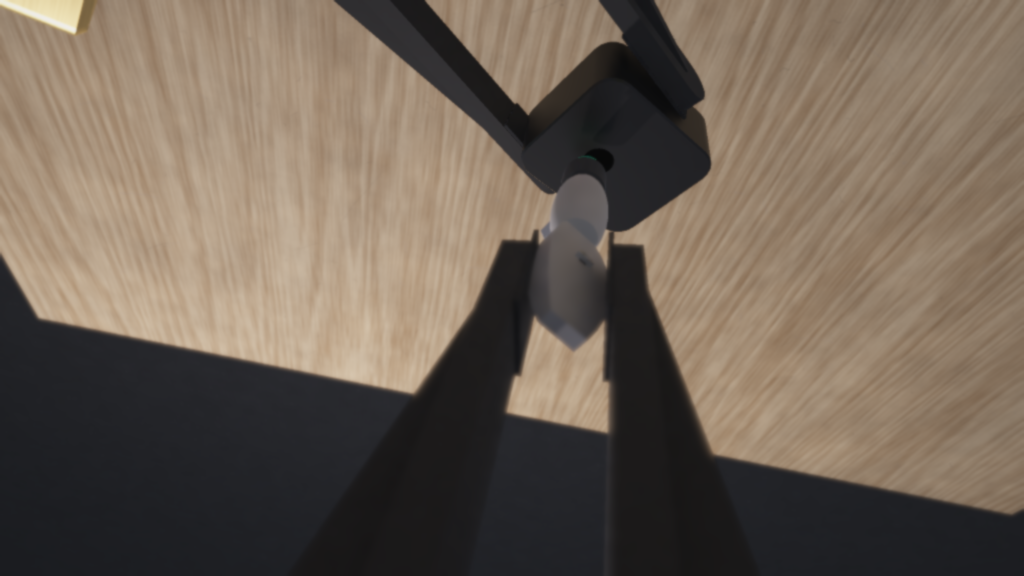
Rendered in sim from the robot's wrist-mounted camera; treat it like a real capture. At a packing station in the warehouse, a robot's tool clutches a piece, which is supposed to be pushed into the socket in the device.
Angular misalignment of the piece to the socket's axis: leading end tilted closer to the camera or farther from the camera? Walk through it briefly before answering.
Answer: If it were straight, the piece would be seen about 38° from end-on
It's seen about 18° from end-on
Its tail end leans 38 - 18 = 20° closer to the camera, so its leading end points farther from the camera
Final answer: Farther

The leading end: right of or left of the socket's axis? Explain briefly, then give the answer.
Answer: Leading end at [585, 169], socket at [598, 161]
Gap along the axis ≈ 3.8 mm
Pushed straight in, it lands at [586, 160]
Its miss has a component of 12.2 px left
Scale that way ≈ 4.06 px/mm
Offset = 12.2 / 4.06 = 3.0 mm
Final answer: Left

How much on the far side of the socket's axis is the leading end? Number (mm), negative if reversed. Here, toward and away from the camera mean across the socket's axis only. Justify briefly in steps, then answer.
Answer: Leading end at [585, 169], socket at [598, 161]
Gap along the axis ≈ 3.8 mm
Pushed straight in, it lands at [586, 160]
Its miss has a component of 0.9 px closer to the camera
Scale that way ≈ 3.29 px/mm
Offset = 0.9 / 3.29 = 0.3 mm
Final answer: -0.3
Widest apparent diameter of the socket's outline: 32 px
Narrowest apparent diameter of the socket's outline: 25 px
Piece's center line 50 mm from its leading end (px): [573, 255]
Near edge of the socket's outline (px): [599, 148]
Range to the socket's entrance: 16.7 cm
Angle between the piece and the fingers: 0°
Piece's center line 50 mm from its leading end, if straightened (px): [575, 329]
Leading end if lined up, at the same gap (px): [598, 170]
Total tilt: 20°
